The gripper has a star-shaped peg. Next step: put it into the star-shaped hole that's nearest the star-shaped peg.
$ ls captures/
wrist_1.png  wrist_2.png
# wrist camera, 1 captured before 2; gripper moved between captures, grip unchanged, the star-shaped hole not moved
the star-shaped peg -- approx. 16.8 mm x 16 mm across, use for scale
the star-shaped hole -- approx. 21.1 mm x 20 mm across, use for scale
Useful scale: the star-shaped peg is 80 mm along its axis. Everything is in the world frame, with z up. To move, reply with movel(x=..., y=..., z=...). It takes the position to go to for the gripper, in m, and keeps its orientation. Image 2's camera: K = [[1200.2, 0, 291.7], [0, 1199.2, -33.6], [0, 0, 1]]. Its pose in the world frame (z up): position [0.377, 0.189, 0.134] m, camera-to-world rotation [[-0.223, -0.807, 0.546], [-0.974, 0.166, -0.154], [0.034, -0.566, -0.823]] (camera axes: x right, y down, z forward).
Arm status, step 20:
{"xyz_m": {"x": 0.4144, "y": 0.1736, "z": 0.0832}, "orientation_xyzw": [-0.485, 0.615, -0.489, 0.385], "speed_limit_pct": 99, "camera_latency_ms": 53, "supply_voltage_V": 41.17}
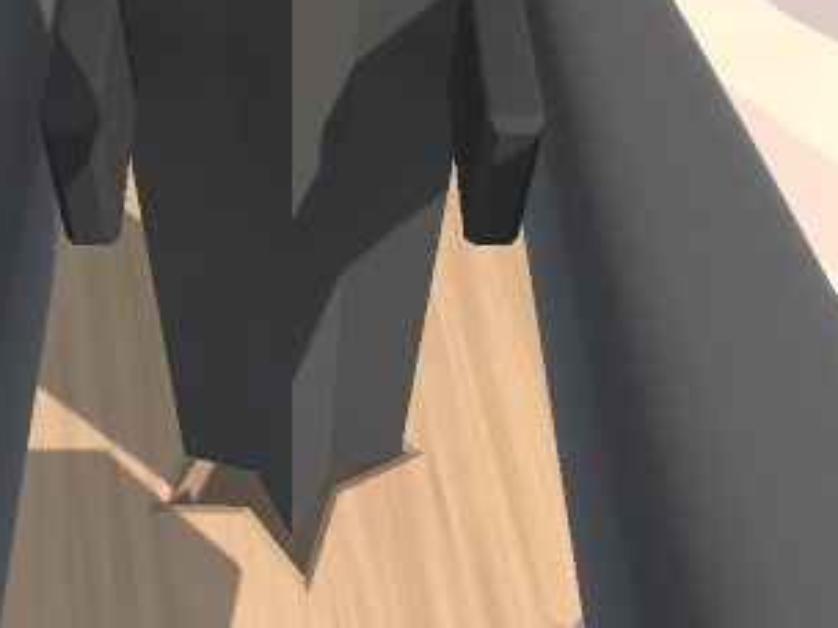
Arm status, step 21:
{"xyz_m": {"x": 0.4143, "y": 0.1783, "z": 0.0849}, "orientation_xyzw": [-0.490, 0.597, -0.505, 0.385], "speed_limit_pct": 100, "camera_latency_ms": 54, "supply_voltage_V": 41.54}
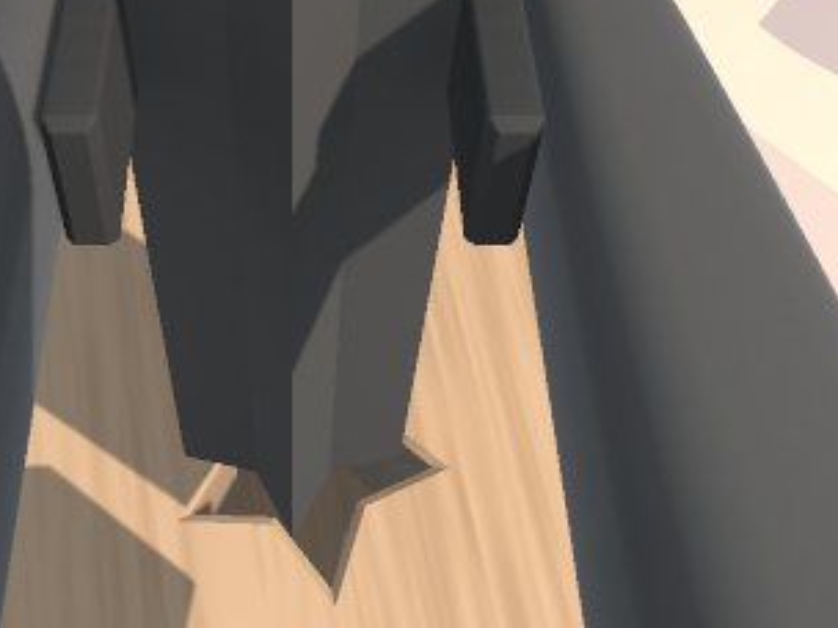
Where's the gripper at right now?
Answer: {"x": 0.4143, "y": 0.1783, "z": 0.0849}

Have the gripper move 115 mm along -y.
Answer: movel(x=0.4143, y=0.0633, z=0.0849)
